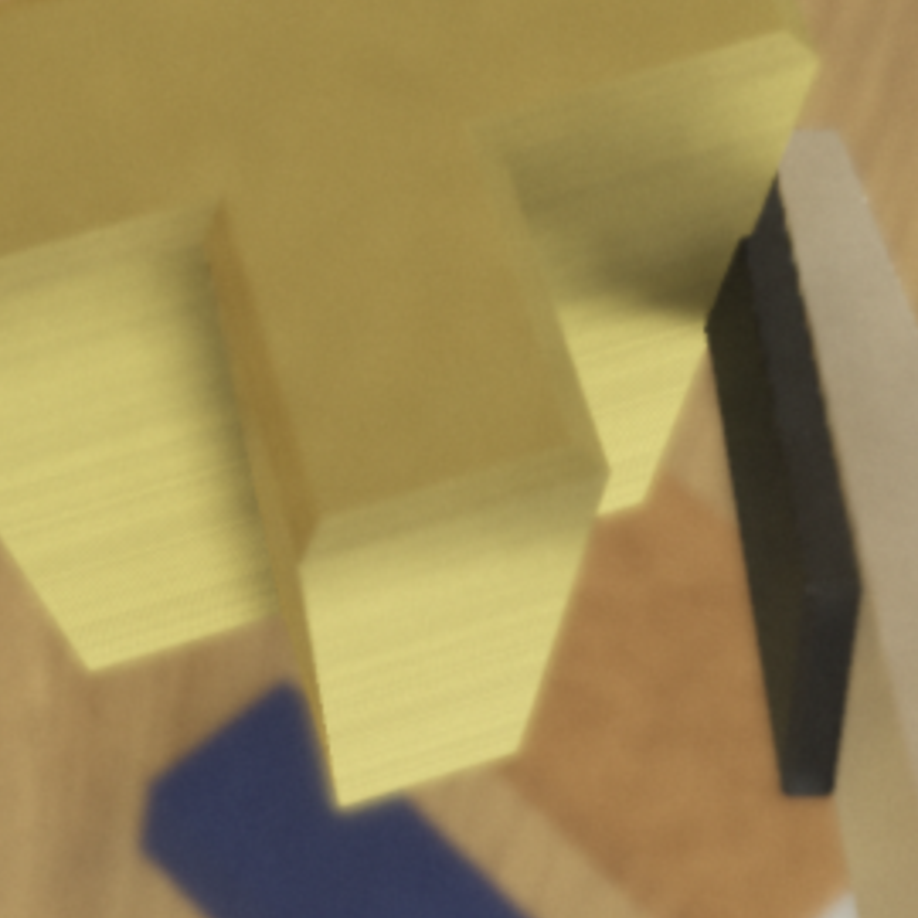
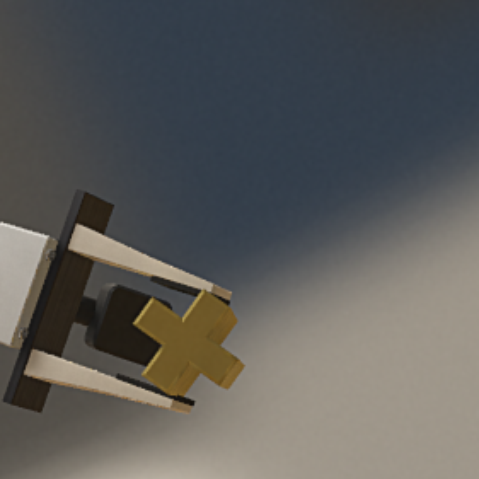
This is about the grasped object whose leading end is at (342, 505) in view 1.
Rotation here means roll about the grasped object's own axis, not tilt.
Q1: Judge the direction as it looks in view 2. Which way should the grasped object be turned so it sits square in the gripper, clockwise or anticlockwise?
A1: Anticlockwise
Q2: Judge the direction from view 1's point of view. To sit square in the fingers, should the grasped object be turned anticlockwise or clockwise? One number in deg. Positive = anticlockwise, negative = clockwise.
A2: -16.5
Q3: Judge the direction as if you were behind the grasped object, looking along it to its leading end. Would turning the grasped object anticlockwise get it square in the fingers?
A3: No
